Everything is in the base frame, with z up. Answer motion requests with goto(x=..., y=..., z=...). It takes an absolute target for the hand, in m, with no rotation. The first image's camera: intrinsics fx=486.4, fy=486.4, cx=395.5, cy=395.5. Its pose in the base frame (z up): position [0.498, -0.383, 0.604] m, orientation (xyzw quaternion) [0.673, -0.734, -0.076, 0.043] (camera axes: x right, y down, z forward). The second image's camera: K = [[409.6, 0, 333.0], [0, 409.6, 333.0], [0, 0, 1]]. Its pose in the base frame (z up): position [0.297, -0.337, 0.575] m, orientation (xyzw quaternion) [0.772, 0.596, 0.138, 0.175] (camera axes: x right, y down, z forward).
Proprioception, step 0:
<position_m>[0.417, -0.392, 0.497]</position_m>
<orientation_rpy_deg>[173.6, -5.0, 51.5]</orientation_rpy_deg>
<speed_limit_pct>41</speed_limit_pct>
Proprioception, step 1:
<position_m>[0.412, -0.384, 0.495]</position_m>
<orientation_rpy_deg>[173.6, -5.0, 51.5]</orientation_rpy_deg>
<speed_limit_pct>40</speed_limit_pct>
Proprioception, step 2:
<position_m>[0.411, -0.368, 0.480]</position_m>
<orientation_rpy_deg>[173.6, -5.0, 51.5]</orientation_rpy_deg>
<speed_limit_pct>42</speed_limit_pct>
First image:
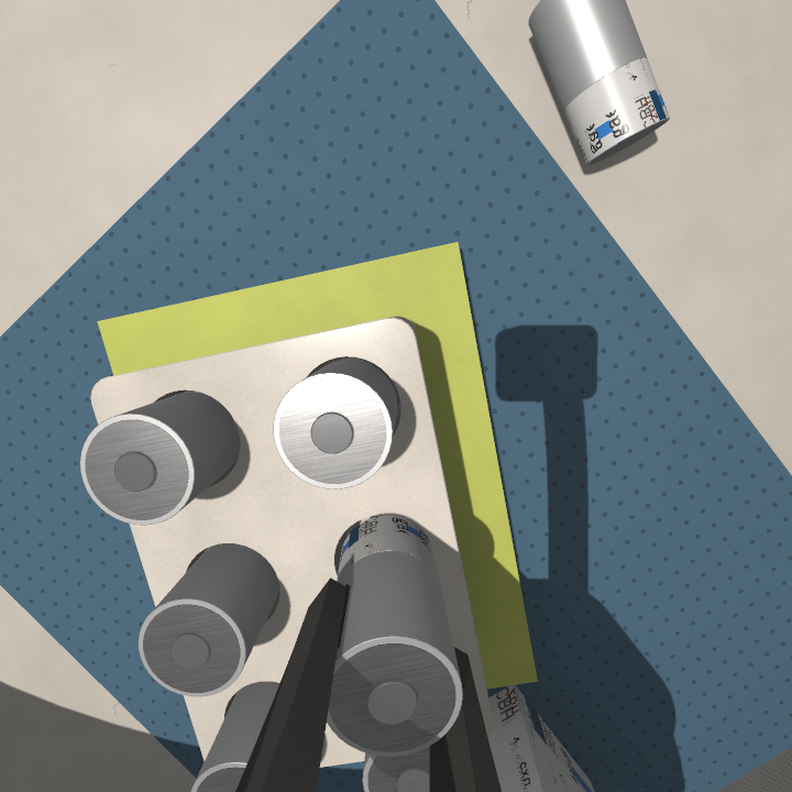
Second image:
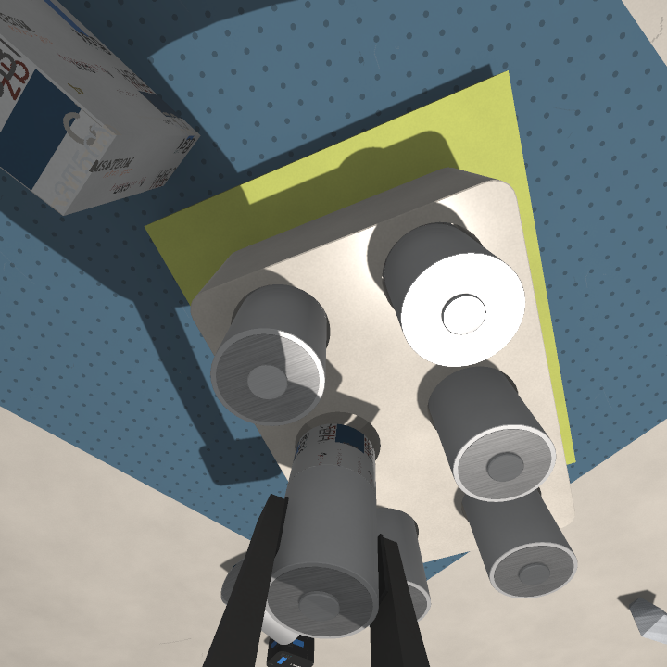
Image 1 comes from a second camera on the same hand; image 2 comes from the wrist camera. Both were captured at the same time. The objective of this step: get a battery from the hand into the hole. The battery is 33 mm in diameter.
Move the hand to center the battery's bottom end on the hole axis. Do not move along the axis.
goto(x=0.408, y=-0.366, z=0.480)
